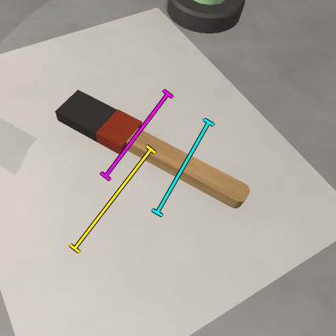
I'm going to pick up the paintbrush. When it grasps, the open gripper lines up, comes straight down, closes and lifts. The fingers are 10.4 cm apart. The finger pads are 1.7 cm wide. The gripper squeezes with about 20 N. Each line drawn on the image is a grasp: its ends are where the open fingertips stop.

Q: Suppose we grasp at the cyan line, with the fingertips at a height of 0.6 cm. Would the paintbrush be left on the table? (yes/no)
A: no
